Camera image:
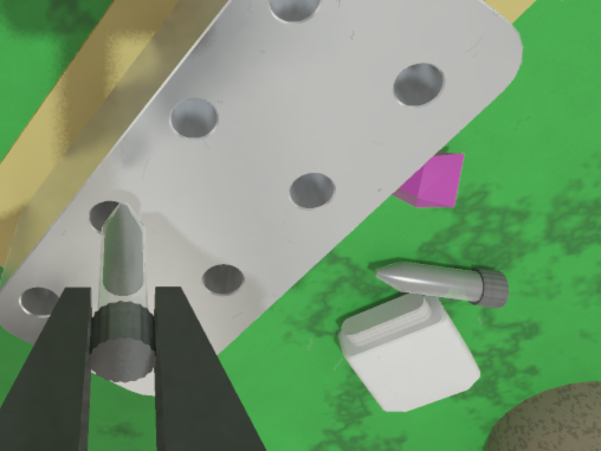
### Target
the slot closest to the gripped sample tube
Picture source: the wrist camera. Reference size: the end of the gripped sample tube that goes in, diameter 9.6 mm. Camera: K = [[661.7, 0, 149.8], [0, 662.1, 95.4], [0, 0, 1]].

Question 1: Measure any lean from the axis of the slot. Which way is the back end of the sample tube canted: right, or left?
It's canted right.

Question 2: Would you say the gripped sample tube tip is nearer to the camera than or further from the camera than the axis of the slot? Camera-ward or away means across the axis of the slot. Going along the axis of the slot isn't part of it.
Nearer

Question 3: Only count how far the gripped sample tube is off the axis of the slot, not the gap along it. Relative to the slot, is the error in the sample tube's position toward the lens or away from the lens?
Toward the lens

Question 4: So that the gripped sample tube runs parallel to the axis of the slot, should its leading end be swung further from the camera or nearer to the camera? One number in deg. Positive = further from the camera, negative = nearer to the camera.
2

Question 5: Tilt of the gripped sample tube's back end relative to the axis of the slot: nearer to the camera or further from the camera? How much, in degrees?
2° further
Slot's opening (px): (110, 219)
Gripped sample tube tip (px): (123, 205)
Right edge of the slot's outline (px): (131, 221)
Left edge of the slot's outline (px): (89, 216)
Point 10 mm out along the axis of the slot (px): (107, 246)
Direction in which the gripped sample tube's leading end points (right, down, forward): [-0.03, -0.51, 0.86]
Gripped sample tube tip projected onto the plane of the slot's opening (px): (125, 183)
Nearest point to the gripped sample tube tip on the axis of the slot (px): (107, 242)
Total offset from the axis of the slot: 11.6 mm
